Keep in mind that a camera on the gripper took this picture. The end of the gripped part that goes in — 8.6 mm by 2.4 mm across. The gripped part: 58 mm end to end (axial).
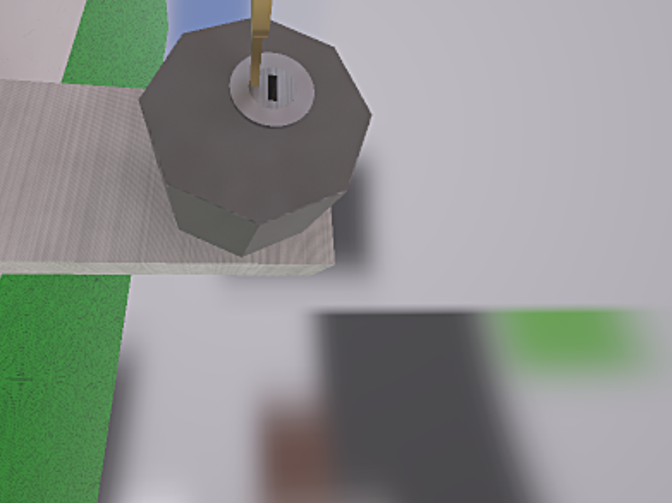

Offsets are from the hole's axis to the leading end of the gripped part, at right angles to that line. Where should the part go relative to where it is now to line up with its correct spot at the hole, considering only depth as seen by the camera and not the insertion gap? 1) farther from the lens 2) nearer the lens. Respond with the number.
2
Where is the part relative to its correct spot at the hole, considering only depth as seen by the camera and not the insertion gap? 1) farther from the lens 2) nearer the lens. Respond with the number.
1
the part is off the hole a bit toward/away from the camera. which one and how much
away, 1.0 mm
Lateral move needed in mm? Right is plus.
6.0 mm
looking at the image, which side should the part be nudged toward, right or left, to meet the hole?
right
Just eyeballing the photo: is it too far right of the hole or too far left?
It's too far left.
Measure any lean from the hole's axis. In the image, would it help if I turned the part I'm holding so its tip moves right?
No
